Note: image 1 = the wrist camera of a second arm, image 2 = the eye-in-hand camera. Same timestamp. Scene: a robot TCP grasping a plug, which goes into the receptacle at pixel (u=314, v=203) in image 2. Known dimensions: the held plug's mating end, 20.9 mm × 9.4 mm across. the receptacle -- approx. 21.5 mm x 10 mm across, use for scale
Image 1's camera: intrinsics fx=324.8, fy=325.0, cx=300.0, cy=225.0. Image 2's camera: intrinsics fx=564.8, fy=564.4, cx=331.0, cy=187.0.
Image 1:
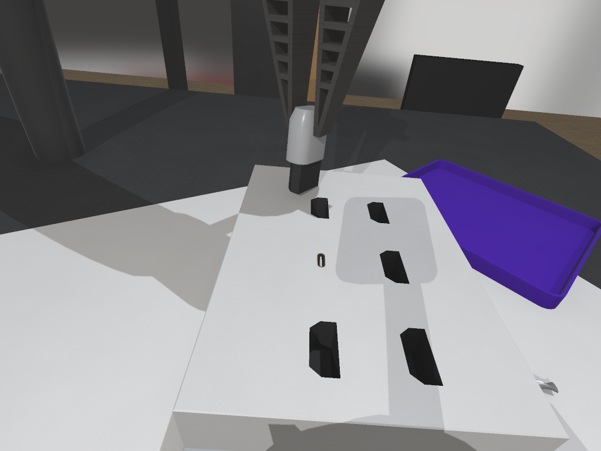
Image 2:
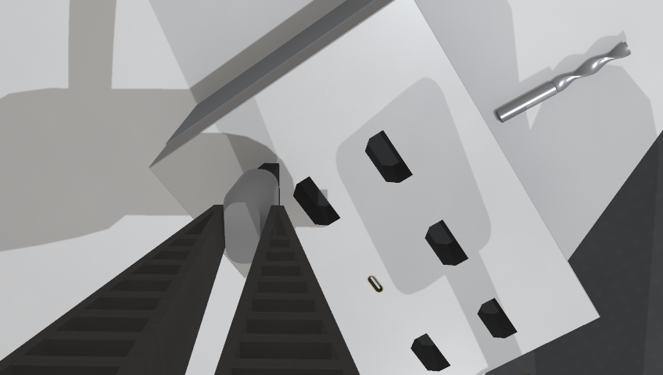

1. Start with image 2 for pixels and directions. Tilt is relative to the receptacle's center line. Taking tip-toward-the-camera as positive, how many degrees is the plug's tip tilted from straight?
-7 degrees
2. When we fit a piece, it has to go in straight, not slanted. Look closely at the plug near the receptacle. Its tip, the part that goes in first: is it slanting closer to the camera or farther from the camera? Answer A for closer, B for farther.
B
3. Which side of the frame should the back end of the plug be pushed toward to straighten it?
Right
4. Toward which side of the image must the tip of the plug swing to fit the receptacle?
Left
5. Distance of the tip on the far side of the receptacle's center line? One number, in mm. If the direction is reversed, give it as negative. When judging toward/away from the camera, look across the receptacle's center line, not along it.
-4.2
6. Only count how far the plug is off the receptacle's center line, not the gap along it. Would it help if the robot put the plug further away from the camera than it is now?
Yes
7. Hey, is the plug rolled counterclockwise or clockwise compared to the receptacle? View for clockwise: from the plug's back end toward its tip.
clockwise
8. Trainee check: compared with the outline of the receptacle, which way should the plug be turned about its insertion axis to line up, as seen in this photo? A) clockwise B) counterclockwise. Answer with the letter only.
B
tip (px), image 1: (301, 187)
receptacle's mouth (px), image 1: (319, 207)
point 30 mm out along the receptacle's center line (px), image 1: (326, 157)
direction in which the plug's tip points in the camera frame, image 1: [-0.10, 0.88, 0.47]
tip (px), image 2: (267, 189)
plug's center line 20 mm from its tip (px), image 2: (257, 206)
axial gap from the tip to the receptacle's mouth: 2.6 mm
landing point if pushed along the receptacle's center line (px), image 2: (268, 186)
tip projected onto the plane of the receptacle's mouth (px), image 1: (301, 191)
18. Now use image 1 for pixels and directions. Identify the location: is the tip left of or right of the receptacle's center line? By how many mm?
11.4 mm left
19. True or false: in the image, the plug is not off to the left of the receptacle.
False
